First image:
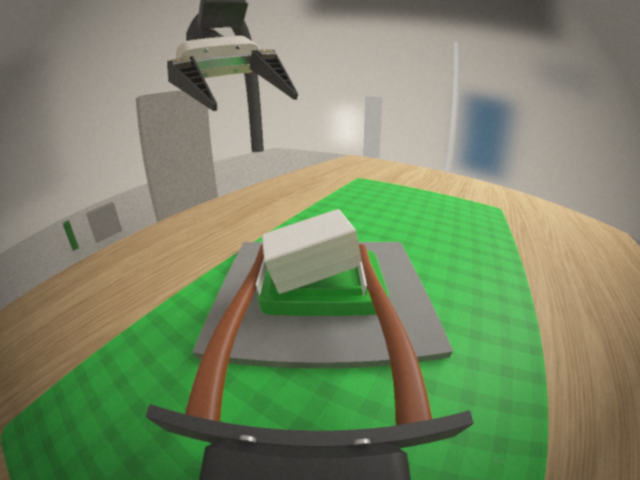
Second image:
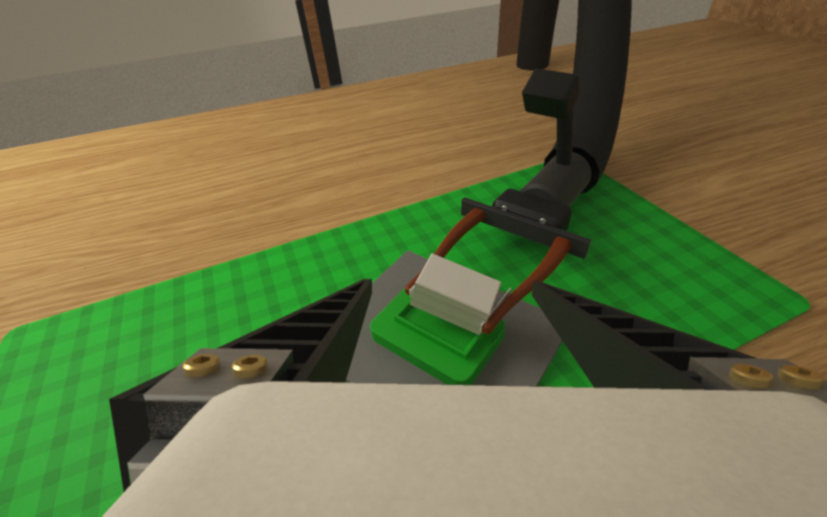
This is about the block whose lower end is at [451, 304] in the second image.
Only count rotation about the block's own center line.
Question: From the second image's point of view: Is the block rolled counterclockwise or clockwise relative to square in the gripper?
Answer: counterclockwise
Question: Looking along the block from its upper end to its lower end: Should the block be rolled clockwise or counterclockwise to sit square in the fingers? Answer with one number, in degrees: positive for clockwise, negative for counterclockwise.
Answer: 14
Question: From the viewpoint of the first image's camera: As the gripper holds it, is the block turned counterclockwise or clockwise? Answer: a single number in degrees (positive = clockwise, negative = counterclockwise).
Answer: -14
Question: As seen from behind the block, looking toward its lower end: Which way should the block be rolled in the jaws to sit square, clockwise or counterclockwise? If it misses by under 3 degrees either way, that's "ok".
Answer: clockwise
